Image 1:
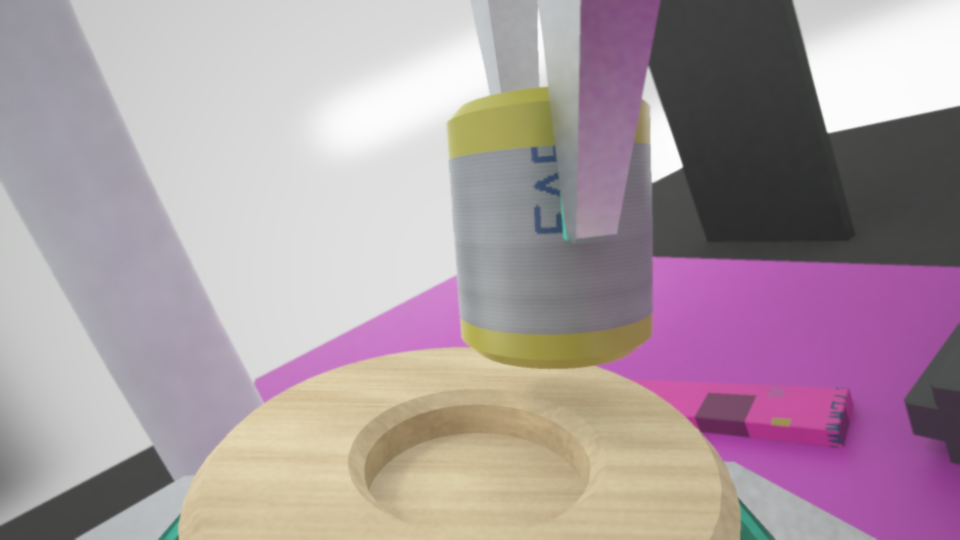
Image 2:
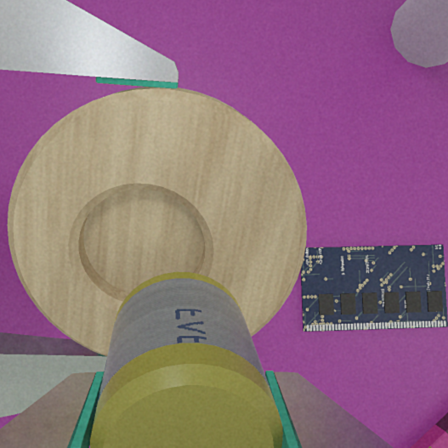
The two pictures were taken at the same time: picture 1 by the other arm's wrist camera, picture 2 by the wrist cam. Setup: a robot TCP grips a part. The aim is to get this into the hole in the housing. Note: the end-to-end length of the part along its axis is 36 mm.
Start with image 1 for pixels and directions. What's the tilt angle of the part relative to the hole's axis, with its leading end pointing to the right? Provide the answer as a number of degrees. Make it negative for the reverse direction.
4
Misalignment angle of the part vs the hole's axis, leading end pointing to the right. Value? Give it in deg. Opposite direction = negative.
4
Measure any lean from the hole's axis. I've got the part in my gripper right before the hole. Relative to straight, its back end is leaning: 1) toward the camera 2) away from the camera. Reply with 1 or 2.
2
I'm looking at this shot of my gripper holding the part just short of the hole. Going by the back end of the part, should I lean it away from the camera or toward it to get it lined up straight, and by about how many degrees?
Toward the camera, 2°
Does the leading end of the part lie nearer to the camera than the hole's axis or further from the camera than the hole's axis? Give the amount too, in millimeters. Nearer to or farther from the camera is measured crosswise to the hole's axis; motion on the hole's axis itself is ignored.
12 mm further
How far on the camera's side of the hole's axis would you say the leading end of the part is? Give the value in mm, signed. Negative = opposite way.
-12
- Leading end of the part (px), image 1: [554, 340]
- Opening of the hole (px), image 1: [477, 443]
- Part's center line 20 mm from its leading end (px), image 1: [549, 213]
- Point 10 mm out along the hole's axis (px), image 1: [476, 377]
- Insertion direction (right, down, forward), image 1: [0.00, 0.98, 0.20]
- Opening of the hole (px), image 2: [141, 253]
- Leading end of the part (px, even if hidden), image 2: [179, 327]
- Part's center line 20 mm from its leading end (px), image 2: [183, 385]
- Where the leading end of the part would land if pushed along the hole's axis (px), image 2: [180, 300]
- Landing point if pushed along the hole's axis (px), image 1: [552, 407]
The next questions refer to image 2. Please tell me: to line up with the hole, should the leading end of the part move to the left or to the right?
Left
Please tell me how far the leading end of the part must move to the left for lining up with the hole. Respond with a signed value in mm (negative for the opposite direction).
11
